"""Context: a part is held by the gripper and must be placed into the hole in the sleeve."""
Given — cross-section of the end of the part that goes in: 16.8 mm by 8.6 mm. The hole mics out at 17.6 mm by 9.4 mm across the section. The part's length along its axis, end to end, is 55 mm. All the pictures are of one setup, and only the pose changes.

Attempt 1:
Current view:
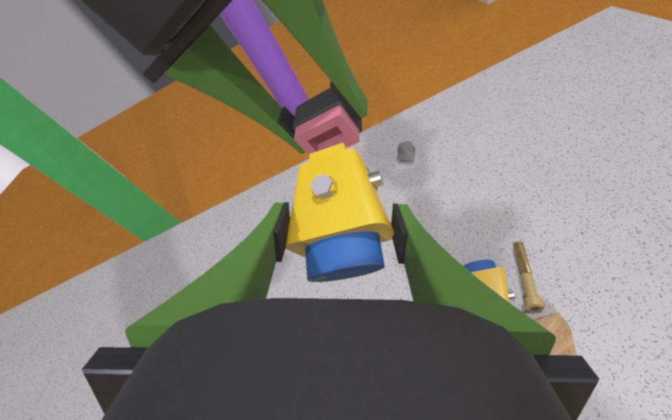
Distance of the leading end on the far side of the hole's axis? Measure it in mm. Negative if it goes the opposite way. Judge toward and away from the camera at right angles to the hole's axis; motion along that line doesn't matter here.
-4

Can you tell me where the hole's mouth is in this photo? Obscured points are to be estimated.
[326, 140]

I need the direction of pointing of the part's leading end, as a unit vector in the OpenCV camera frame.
[-0.12, -0.90, 0.43]

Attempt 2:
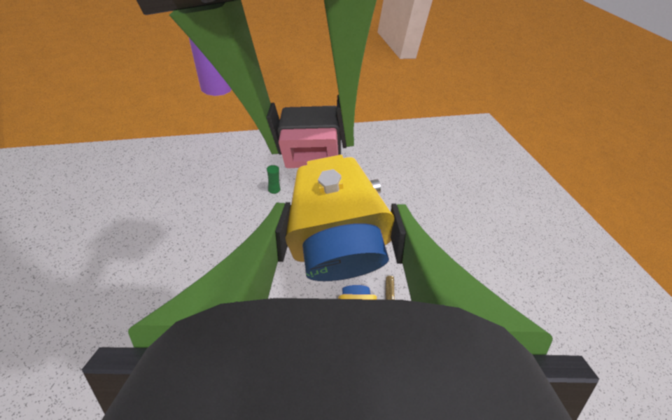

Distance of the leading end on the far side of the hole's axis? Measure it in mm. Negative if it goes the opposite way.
-1

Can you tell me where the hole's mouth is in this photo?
[309, 154]

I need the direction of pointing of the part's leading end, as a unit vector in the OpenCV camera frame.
[-0.17, -0.76, 0.63]

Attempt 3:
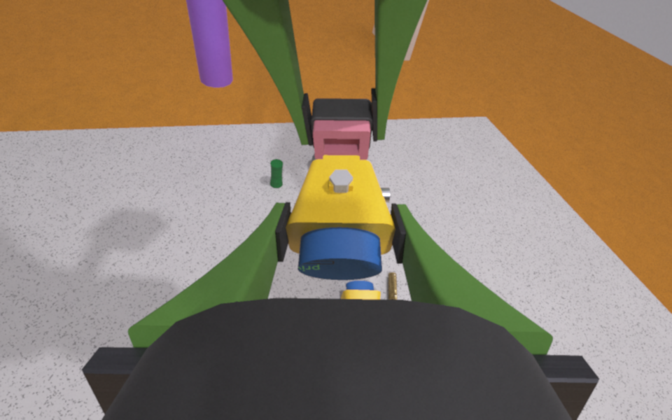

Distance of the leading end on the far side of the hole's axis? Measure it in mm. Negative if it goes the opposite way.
0

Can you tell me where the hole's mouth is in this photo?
[341, 146]

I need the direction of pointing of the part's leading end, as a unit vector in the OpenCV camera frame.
[0.02, -0.79, 0.61]

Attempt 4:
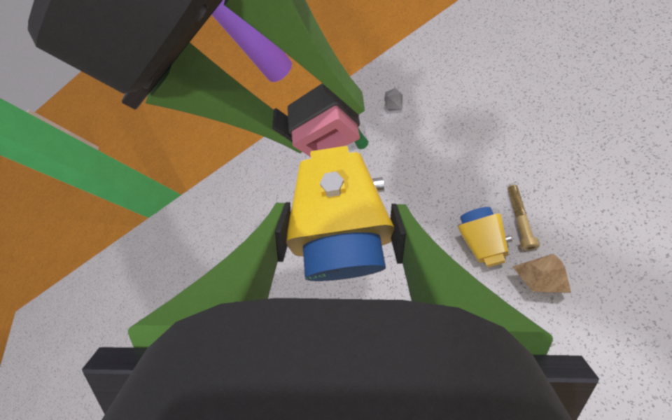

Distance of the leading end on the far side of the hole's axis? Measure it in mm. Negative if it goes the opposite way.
-2

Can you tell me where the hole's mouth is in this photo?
[326, 141]

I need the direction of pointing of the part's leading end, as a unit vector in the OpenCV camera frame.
[-0.12, -0.89, 0.45]
